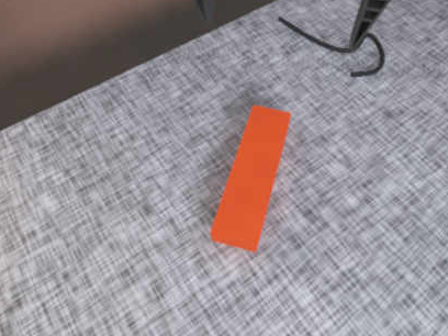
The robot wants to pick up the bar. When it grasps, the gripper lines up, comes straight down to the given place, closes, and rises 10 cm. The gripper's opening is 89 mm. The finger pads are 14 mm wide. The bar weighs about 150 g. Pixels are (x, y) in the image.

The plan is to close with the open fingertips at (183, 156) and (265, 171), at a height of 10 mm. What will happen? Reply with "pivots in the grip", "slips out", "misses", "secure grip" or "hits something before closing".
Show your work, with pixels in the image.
Way in: a finger hits the bar at (267, 171).
Answer: hits something before closing
